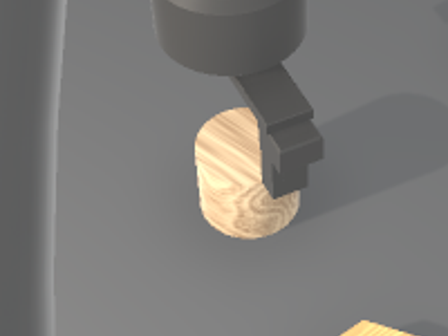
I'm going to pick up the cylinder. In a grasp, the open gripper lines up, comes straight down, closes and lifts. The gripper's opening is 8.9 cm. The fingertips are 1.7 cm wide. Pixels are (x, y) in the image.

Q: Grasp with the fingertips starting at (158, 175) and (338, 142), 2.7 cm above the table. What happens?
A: It's held firmly, and lifts cleanly.
